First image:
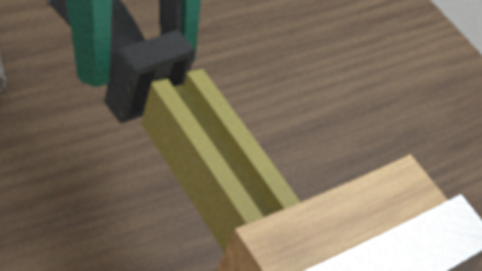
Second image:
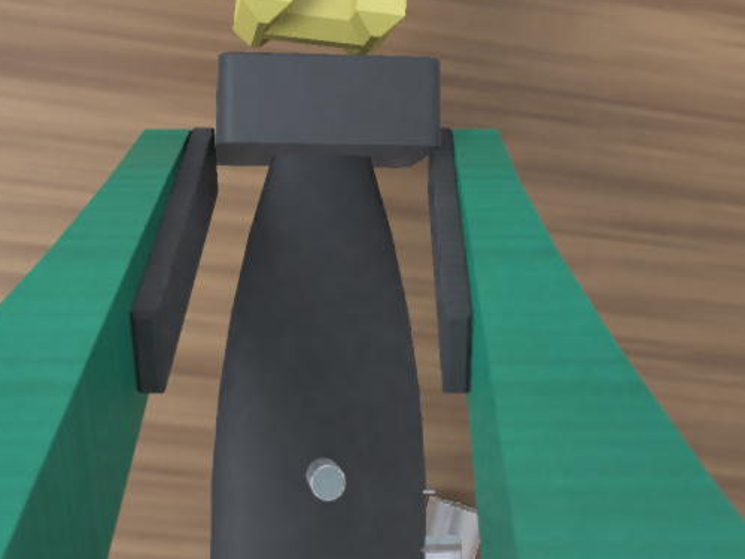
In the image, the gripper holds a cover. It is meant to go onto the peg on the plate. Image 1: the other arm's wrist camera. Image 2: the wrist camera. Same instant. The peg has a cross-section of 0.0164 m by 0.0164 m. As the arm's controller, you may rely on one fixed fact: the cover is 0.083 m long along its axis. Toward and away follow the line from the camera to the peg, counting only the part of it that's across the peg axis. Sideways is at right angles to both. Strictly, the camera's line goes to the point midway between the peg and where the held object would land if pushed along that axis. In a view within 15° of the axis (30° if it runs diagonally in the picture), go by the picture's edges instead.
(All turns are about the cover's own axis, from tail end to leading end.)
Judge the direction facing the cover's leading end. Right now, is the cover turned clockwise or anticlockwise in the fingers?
anticlockwise

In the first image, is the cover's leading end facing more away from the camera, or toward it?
toward

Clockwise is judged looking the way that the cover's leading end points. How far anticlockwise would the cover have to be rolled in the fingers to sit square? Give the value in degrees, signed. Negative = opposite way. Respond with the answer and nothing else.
8

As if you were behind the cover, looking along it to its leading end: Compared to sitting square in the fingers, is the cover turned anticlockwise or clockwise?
clockwise
